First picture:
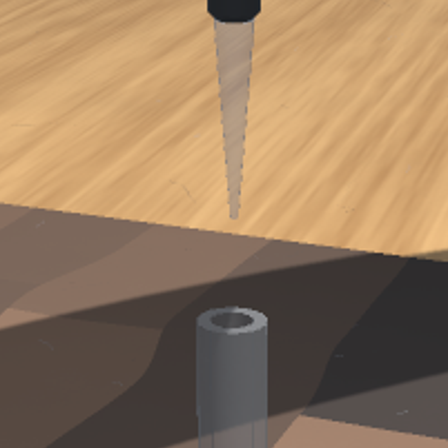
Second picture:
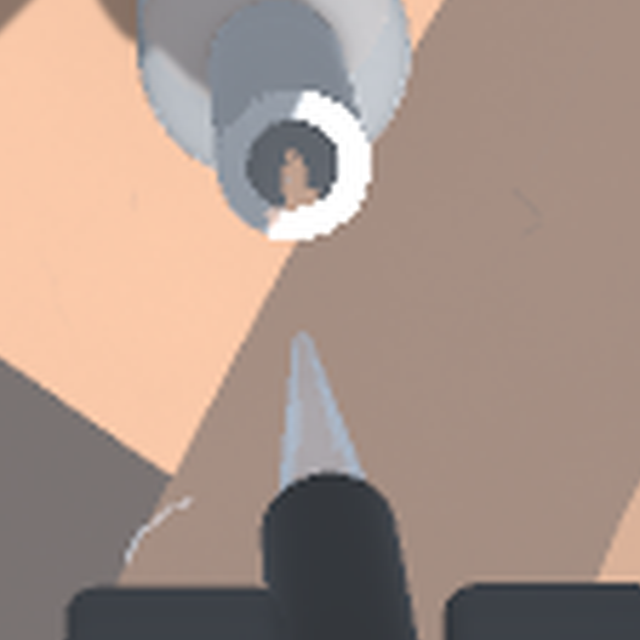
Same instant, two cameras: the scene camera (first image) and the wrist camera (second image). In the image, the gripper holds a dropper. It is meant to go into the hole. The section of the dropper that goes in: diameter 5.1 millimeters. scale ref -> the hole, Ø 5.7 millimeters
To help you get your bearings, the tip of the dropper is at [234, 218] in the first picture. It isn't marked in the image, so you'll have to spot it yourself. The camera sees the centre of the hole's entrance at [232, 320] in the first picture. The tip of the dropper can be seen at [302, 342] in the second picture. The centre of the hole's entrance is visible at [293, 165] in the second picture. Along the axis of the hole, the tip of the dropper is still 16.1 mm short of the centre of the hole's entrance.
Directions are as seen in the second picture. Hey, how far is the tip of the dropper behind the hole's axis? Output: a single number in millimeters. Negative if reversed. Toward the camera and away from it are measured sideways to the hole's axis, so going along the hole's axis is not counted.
6.1

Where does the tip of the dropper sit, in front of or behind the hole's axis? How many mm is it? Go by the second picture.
behind, 6.1 mm

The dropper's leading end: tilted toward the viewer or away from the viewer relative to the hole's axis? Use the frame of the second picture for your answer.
toward

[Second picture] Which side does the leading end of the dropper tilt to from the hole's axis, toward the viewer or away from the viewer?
toward

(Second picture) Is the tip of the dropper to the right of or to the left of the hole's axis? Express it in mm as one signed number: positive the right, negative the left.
-1.1
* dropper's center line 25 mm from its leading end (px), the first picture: [234, 28]
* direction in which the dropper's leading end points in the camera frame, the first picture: [0.01, 0.98, 0.19]
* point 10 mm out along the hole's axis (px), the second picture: [300, 208]
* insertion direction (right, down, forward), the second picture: [0.01, -0.23, 0.97]
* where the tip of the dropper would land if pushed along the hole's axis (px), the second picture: [290, 263]
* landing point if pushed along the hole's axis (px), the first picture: [234, 337]

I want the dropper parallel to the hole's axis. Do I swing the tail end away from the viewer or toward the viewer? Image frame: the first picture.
away
